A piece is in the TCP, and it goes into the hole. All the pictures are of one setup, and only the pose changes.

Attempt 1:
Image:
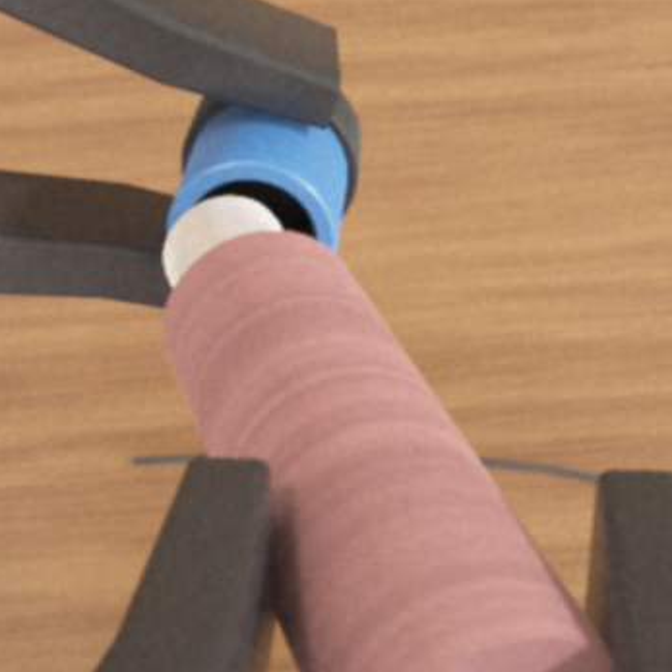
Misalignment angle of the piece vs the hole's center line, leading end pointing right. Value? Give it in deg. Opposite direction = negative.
-19.4
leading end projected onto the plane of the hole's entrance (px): (226, 238)
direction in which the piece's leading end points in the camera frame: [-0.35, -0.45, 0.82]

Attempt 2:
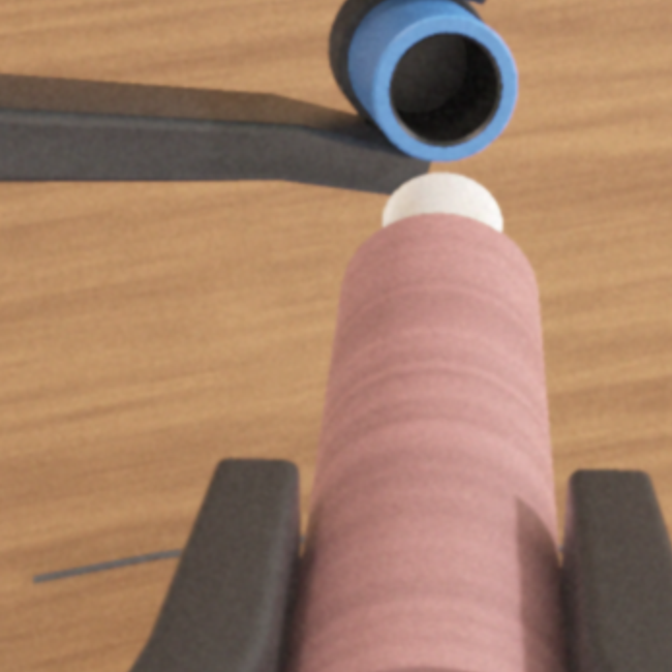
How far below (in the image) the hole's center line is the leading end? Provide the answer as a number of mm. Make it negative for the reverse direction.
9.6
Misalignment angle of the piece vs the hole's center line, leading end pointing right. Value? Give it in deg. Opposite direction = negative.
13.5
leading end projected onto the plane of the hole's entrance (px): (393, 160)
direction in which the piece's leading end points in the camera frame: [0.01, -0.50, 0.86]

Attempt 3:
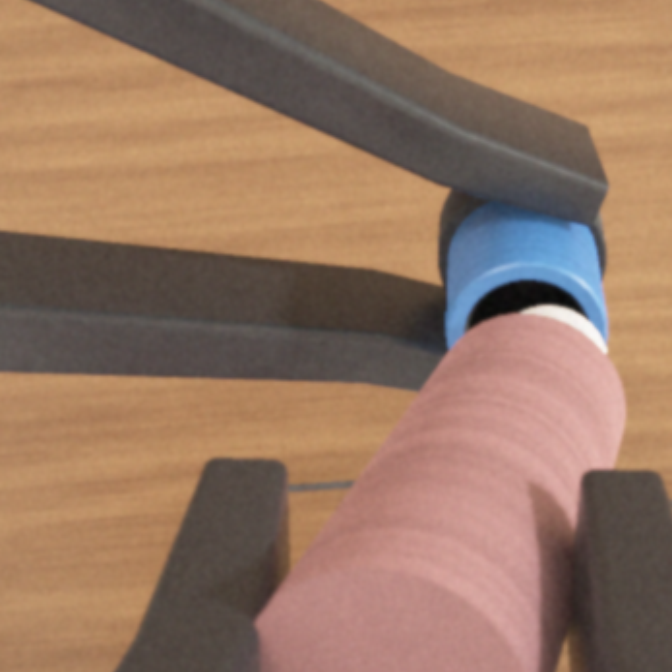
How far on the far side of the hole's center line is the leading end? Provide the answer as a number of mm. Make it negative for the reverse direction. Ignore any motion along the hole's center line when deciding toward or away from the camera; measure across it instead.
0.9
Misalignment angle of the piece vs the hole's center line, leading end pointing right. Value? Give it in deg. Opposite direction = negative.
9.2
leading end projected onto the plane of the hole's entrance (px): (548, 338)
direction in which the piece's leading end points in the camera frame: [0.19, -0.26, 0.95]

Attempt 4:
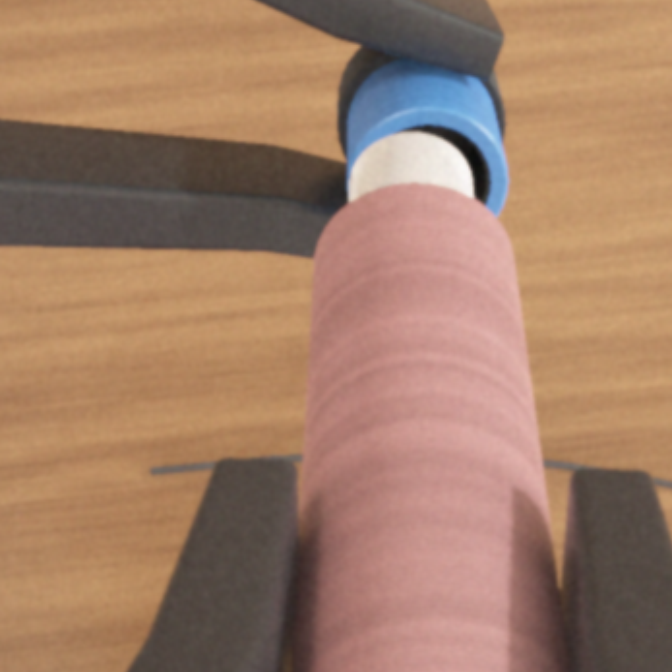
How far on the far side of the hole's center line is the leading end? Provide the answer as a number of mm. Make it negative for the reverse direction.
-5.4
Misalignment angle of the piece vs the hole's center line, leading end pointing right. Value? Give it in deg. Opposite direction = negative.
1.4
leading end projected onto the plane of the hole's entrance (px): (407, 146)
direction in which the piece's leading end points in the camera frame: [-0.04, -0.58, 0.82]

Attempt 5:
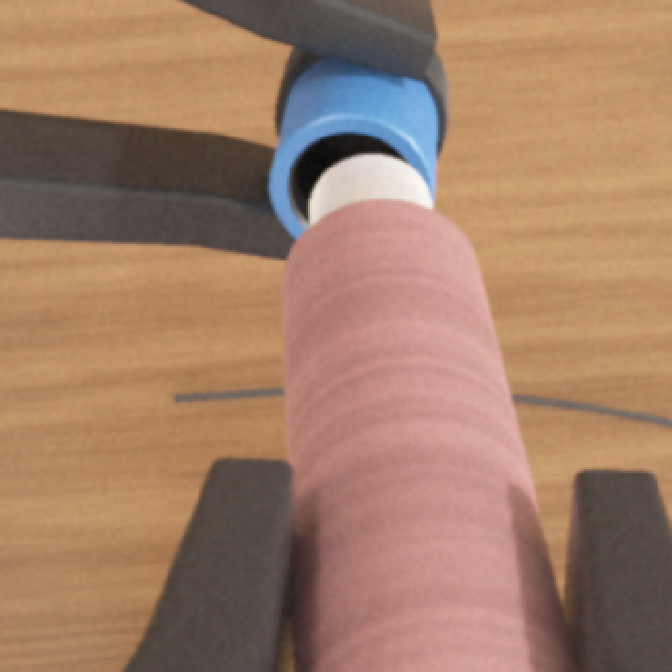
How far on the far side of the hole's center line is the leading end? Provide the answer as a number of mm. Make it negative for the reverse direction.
-2.0
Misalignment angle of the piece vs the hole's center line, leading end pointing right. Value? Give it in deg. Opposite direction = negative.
-6.8
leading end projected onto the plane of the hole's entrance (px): (373, 179)
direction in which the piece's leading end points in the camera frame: [-0.11, -0.54, 0.84]

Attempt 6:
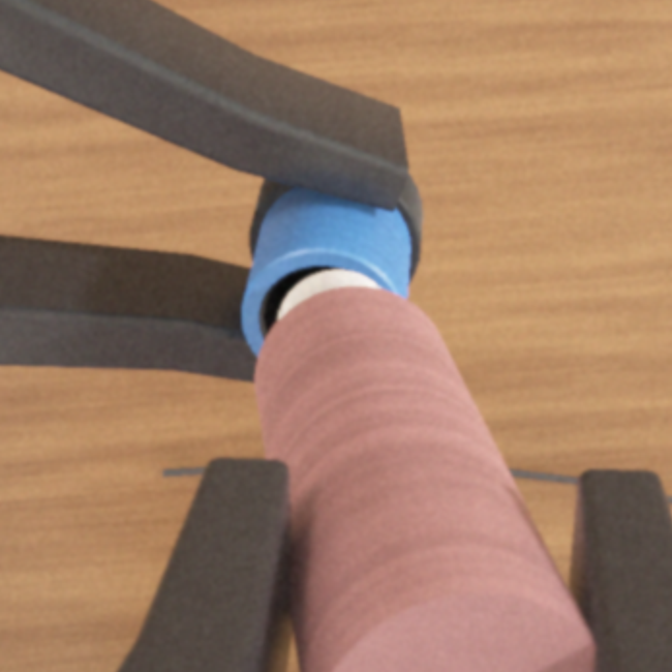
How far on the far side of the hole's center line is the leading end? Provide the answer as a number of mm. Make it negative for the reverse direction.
-1.1
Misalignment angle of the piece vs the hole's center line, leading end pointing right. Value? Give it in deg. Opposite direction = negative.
-8.4
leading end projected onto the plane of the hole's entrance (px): (336, 316)
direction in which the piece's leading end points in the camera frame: [-0.18, -0.32, 0.93]

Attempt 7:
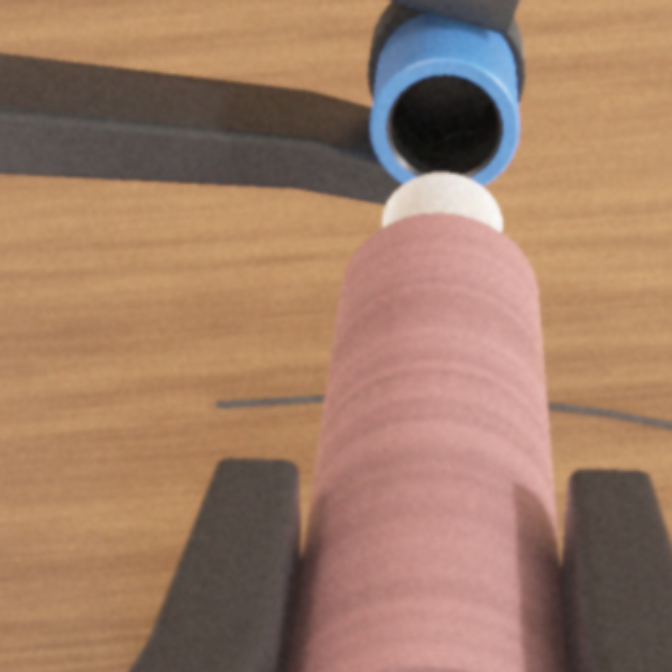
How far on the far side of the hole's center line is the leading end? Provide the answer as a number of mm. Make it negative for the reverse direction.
0.0
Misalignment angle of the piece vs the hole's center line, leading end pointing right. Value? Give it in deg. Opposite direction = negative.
0.0
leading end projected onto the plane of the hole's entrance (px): (444, 129)
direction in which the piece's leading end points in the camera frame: [0.01, -0.50, 0.86]
